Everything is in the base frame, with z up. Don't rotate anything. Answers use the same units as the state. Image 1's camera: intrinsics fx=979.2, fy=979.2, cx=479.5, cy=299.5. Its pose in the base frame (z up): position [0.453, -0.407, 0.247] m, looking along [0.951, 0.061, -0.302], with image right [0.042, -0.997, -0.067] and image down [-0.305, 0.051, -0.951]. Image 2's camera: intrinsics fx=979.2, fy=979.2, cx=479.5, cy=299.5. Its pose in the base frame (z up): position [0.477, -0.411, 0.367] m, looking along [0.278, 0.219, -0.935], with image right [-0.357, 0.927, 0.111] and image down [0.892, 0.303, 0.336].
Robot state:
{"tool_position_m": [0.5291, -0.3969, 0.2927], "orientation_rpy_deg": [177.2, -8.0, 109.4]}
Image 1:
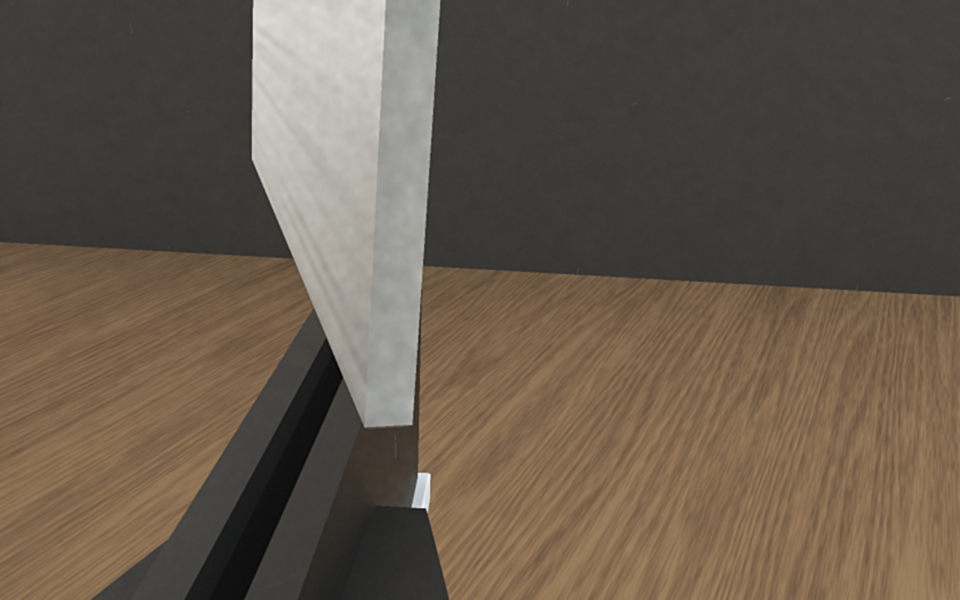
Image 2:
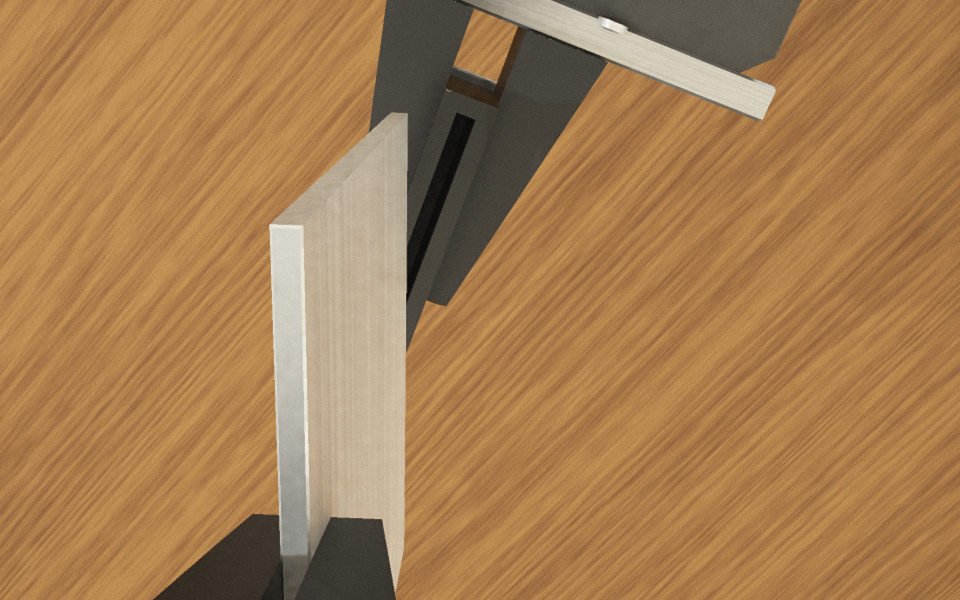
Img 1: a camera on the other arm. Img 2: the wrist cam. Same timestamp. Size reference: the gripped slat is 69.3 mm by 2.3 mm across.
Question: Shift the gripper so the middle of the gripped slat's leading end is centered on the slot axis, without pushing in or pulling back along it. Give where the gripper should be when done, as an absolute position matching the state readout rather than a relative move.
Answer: [0.5297, -0.3988, 0.2925]

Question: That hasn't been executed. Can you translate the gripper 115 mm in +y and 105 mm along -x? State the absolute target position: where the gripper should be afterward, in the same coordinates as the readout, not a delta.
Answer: [0.4241, -0.2819, 0.2927]
